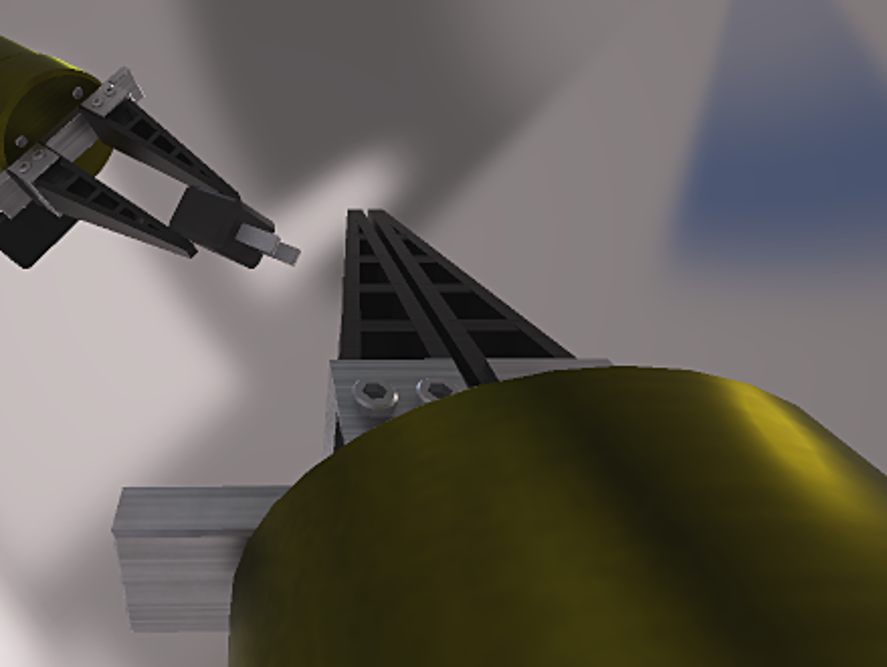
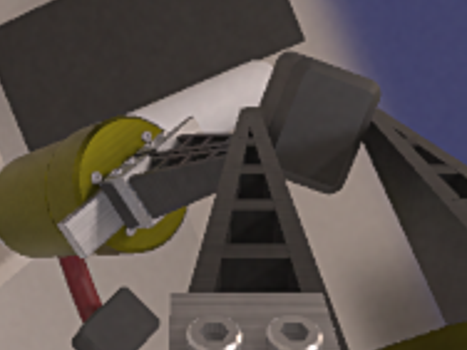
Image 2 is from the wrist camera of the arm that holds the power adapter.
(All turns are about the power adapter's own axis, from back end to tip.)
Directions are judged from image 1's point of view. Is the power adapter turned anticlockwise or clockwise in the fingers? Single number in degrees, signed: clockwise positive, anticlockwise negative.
-20

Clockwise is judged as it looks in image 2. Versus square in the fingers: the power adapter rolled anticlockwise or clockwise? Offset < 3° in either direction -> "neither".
clockwise

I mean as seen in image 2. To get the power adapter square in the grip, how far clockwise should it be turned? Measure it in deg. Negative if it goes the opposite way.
-20

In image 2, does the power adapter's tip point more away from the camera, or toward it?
away
